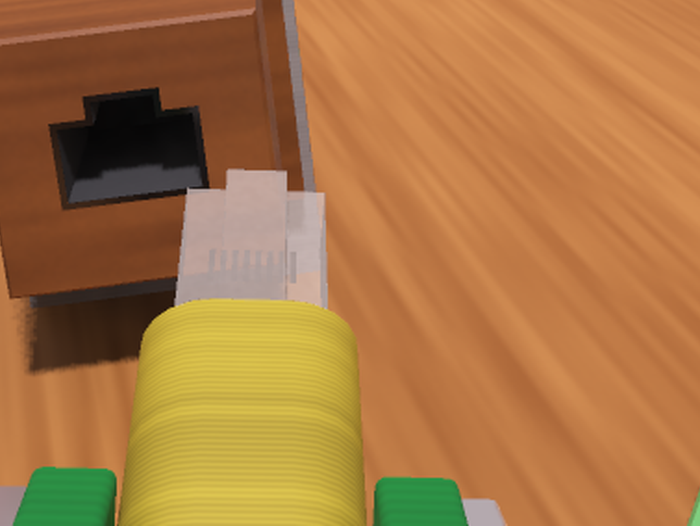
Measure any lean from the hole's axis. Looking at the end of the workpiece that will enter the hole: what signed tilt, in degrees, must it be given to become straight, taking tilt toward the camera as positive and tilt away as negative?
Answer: -15°

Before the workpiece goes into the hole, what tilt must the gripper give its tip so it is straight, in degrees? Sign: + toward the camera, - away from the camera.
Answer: -15°

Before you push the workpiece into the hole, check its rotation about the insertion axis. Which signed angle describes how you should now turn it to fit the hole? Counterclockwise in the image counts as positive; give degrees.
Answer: +9°

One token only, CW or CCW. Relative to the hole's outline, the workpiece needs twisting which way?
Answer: CCW

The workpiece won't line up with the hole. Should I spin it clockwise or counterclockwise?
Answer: Spin it 9° counterclockwise.

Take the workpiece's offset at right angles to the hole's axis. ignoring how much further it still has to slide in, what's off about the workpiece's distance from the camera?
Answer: it's too far

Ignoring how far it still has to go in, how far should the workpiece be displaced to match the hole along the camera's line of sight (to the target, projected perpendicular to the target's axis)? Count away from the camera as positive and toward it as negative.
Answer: -1 mm

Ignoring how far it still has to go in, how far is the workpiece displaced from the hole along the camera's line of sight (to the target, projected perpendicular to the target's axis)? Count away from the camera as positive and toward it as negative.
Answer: +1 mm

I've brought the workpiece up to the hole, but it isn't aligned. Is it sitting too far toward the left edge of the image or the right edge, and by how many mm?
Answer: The right edge, 11 mm

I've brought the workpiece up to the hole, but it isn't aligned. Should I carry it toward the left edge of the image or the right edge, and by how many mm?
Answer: The left edge, 11 mm
